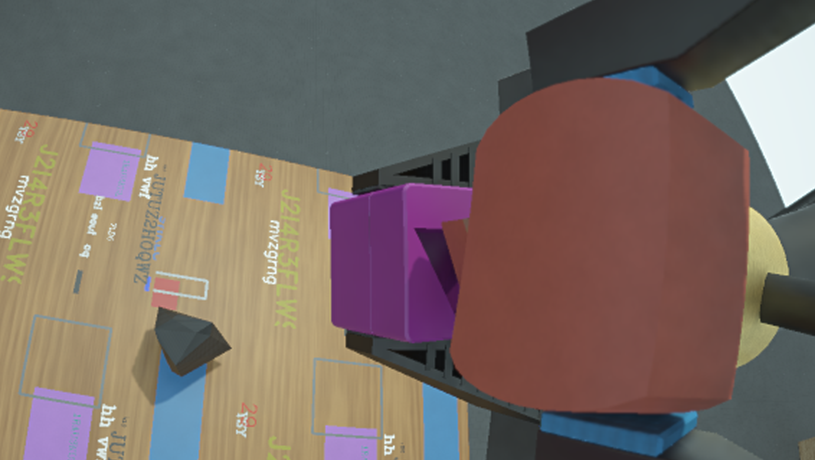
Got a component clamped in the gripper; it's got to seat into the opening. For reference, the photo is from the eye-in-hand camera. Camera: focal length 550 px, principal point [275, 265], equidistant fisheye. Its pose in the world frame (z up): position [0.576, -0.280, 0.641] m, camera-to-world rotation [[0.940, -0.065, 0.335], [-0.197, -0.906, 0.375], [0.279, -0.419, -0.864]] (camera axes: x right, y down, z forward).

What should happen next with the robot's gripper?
Tilt the component's rear end 4 degrees further from the camera, pivoting on its tip. Roll it 11 degrees anticlockwise, as seen from its rear end. Then slide it straight in.

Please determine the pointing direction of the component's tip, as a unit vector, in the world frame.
[0.07, 0.41, -0.91]

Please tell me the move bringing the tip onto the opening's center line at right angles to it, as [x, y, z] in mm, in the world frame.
[0.0, -0.1, -0.1]

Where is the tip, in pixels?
[476, 261]

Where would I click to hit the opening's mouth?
[461, 262]

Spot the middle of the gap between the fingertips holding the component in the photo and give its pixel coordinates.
[570, 262]

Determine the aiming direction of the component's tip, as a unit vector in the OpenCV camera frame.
[-0.27, 0.00, 0.96]

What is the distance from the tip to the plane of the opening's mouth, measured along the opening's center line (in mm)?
3.4

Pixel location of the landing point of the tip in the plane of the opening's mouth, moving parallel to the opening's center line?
[460, 261]

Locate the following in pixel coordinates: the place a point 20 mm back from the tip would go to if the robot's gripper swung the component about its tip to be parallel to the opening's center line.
[587, 258]
